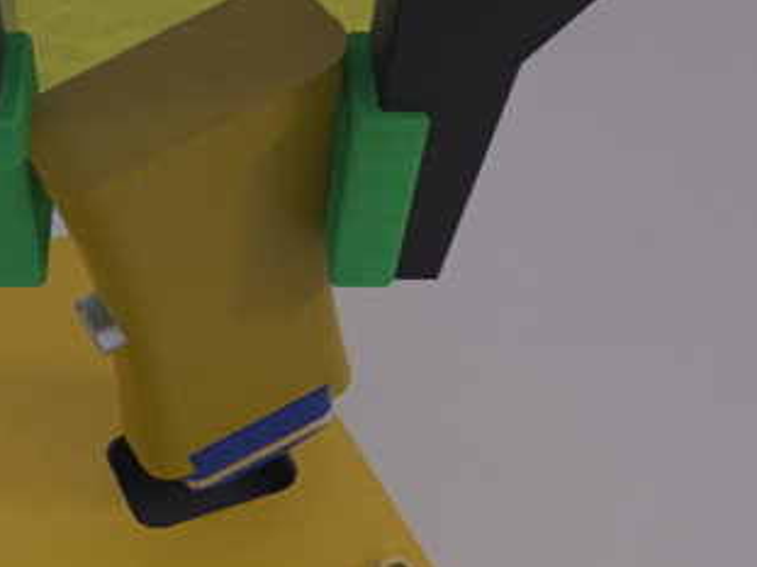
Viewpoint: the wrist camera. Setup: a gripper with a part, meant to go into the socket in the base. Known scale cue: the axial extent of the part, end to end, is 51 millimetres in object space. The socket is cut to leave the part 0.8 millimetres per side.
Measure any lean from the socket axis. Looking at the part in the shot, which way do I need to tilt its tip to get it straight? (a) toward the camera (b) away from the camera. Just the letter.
a

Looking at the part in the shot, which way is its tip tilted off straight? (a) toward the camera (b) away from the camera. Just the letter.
b

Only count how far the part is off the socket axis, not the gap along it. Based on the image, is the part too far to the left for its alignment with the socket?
No

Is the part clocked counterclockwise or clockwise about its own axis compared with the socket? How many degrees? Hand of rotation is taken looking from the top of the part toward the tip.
counterclockwise, 4.2°

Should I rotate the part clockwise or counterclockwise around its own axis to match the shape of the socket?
clockwise

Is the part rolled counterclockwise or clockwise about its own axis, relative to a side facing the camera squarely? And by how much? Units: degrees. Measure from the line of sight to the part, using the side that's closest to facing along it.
counterclockwise, 19.2°

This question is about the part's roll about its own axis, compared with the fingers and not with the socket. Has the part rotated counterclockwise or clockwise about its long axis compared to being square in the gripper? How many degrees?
counterclockwise, 26.3°
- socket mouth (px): (201, 462)
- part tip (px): (244, 446)
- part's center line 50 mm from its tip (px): (179, 94)
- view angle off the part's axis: 38.3°
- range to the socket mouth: 13.6 cm
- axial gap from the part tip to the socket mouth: 3.3 mm
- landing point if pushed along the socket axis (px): (243, 462)
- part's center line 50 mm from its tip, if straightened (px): (274, 58)
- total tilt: 10.8°
